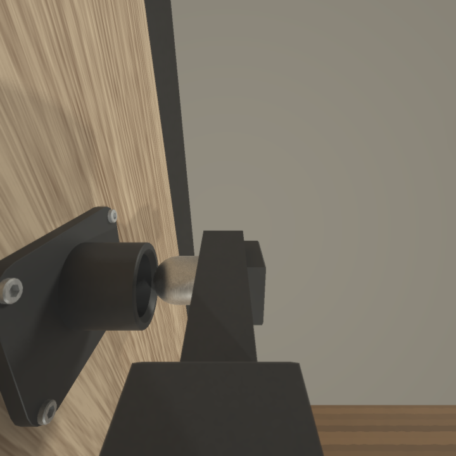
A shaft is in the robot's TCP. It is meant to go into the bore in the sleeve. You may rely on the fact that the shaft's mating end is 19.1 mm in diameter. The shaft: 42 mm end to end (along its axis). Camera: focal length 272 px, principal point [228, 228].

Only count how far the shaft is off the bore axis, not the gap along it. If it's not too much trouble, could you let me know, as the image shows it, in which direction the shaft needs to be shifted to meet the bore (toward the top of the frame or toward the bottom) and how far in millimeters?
Toward the bottom of the frame, 1.9 mm
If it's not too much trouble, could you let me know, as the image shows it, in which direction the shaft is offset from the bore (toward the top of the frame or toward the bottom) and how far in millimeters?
Toward the top of the frame, 1.9 mm
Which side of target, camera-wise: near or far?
Far.
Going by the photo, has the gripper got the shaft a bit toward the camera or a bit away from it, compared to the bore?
A bit away from the camera, 4.5 mm.
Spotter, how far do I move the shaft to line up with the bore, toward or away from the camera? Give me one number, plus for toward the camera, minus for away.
+4.5 mm
